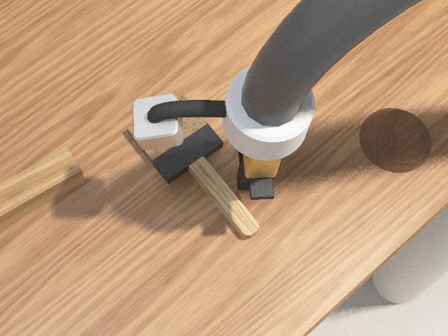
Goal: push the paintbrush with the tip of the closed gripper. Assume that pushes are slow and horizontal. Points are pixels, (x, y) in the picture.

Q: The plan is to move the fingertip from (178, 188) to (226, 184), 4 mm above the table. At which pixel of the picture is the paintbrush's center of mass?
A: (190, 156)

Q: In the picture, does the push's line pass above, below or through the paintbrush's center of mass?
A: Below it

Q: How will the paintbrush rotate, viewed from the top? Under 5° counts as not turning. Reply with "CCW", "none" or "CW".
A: CCW
